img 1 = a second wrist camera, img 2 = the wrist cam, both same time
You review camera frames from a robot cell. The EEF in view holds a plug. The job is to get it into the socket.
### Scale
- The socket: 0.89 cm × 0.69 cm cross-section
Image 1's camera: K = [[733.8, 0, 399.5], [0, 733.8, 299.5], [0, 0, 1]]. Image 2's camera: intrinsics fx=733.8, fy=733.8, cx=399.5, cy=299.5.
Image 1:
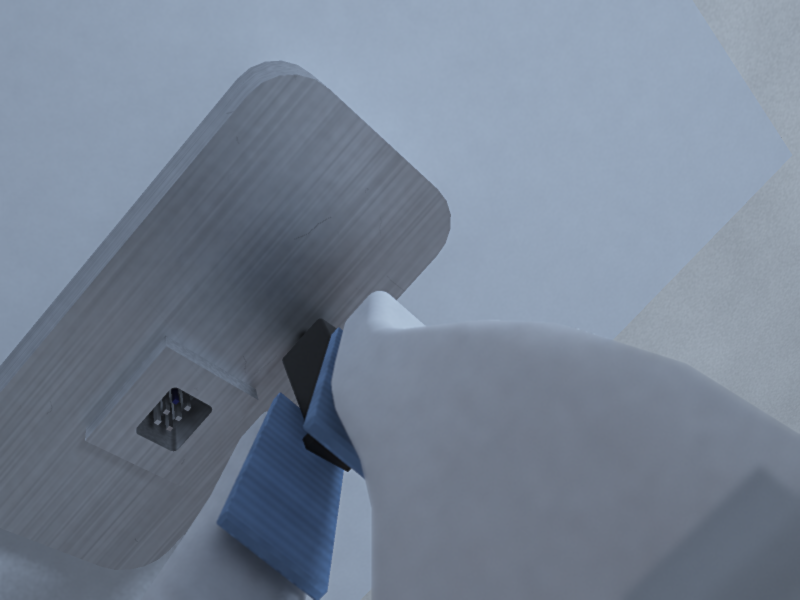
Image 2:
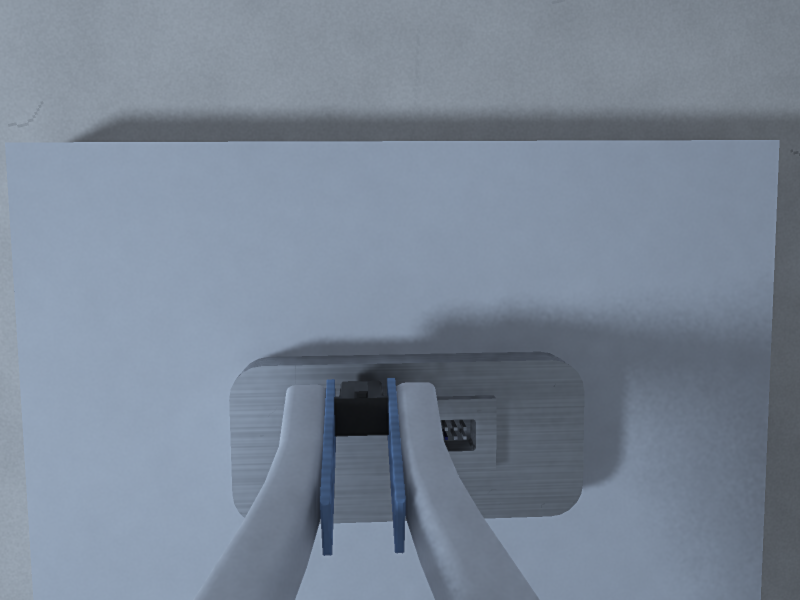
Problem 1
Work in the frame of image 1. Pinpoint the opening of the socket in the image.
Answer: [174, 420]
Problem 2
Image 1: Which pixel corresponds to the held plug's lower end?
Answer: [316, 349]
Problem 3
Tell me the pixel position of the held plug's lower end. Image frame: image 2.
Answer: [361, 396]
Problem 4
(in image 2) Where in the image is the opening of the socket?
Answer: [455, 435]
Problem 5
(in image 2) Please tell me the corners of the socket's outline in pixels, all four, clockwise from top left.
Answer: [434, 420], [476, 419], [476, 450], [434, 451]
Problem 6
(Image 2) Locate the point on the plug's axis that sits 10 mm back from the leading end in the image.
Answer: [361, 406]
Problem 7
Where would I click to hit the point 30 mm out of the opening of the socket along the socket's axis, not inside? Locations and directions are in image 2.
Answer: [478, 484]
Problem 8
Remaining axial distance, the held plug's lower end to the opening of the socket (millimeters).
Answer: 0.2 mm
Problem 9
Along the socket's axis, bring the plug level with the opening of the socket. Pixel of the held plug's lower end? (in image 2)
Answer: [361, 395]
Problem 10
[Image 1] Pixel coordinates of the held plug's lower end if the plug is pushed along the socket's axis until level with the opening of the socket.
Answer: [316, 348]
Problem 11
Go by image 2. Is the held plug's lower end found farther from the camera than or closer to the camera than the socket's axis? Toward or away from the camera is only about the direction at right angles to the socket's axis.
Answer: closer
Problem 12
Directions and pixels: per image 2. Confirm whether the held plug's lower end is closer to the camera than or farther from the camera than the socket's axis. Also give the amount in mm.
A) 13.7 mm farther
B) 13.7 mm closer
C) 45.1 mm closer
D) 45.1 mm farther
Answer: B
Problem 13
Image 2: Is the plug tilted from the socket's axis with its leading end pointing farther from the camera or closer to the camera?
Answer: farther
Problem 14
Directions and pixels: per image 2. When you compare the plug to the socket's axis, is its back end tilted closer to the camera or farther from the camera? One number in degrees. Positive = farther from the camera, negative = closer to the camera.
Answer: -2
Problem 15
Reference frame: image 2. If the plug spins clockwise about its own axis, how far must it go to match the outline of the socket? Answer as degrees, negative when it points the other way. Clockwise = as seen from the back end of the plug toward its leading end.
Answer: 0
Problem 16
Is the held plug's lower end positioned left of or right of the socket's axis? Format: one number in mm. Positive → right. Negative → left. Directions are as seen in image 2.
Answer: -17.0
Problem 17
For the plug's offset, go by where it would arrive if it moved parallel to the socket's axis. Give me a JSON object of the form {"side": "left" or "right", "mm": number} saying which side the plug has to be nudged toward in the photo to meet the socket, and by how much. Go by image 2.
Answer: {"side": "right", "mm": 17.0}
